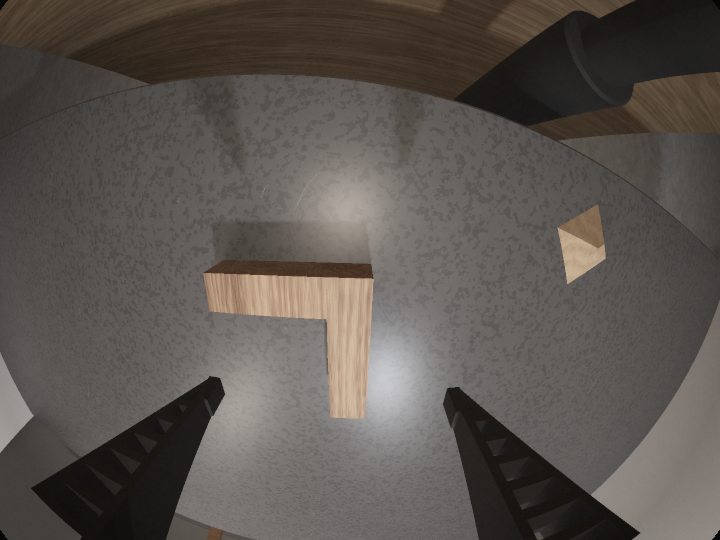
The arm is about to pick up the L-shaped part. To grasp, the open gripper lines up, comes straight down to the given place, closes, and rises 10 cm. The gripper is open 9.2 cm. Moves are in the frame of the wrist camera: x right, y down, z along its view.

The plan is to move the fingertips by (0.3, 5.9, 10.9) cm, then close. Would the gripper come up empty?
No
